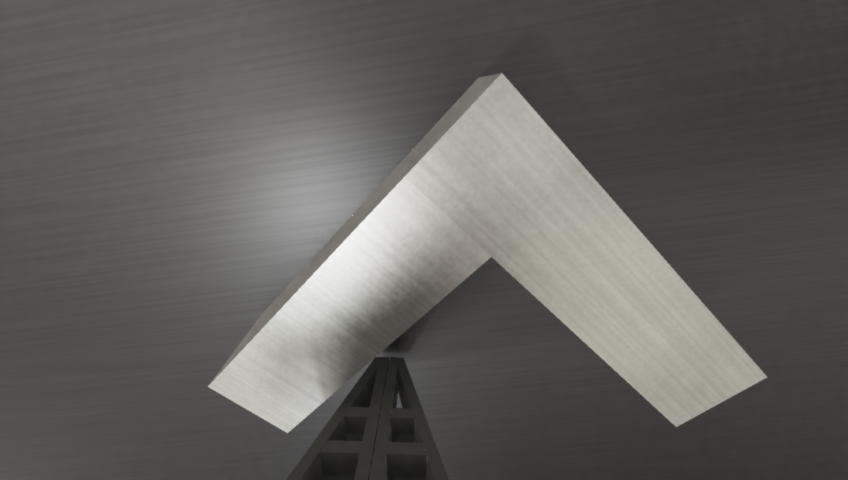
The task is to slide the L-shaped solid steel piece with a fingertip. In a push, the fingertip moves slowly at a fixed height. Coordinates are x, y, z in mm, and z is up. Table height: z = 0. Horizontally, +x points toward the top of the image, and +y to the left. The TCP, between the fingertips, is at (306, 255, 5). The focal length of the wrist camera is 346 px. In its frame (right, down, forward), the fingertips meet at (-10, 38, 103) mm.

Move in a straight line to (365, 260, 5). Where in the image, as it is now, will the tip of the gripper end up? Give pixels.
(356, 172)

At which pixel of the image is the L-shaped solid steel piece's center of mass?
(476, 272)

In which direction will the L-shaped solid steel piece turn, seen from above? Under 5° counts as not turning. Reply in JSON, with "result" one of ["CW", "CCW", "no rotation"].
{"result": "CW"}
